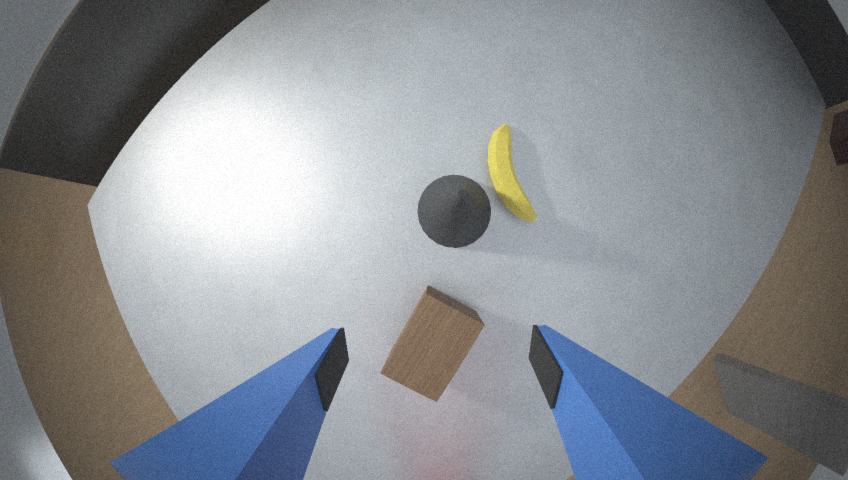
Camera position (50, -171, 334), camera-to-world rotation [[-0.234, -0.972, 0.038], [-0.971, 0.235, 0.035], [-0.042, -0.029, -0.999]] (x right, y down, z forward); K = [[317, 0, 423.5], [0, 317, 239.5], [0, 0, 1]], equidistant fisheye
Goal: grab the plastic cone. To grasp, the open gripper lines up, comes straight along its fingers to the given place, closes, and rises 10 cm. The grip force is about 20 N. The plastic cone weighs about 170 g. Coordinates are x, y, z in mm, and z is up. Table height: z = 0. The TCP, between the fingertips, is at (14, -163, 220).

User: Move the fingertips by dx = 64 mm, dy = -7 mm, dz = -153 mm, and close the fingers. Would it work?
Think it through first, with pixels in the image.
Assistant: Open fingertips: (387, 217) and (469, 215)
Their height above the table: 67 mm
Way in: a finger hits the plastic cone at (470, 209).
Answer: No.
